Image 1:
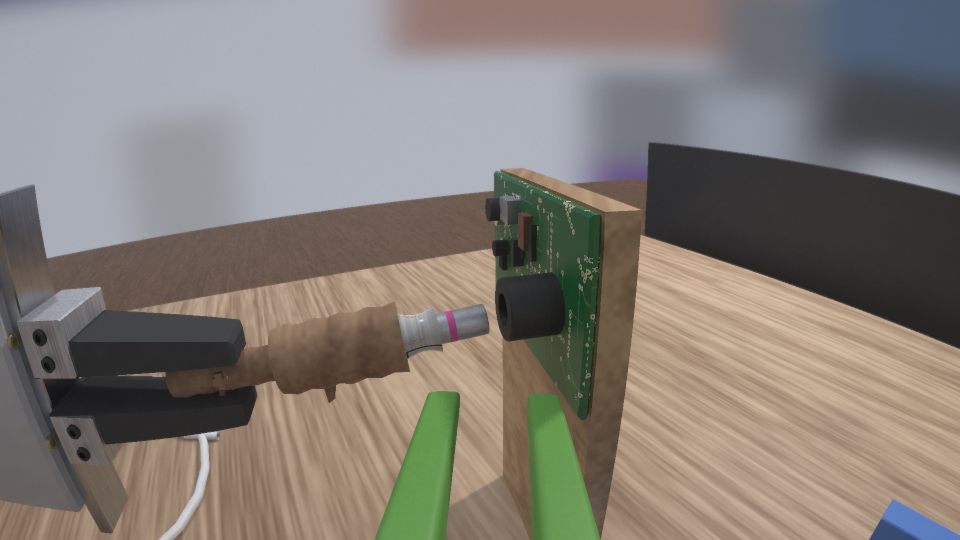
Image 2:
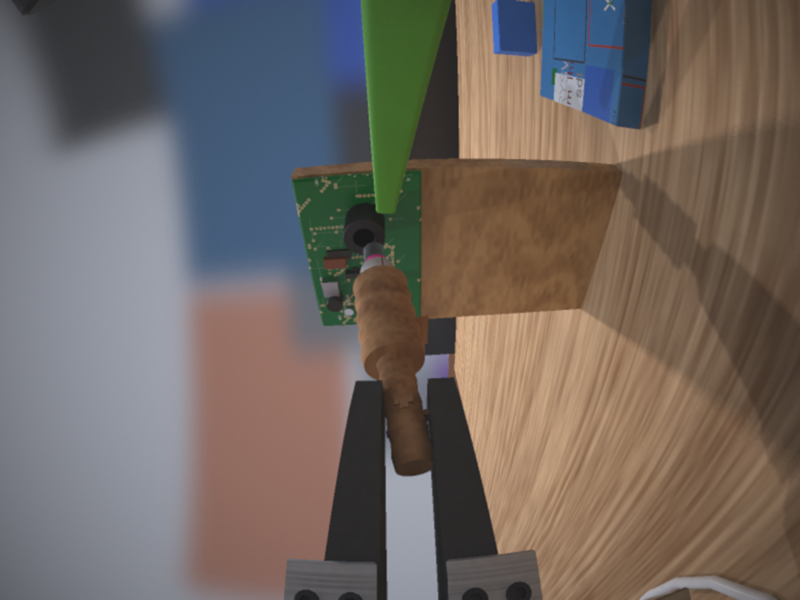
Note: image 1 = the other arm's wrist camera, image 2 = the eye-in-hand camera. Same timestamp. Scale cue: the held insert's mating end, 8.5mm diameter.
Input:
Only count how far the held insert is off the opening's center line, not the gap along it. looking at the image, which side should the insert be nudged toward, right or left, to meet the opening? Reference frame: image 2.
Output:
left
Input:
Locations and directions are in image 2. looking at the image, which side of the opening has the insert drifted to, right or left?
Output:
right
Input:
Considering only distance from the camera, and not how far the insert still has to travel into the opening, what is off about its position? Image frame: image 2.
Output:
It is too far from the camera
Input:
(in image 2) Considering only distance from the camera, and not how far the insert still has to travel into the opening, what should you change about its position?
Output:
Move it closer to the camera
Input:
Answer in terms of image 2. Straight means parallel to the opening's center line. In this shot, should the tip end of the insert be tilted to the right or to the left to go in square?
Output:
It should be tilted to the right.
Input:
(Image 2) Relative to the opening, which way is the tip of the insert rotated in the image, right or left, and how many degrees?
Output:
Left, 6 degrees
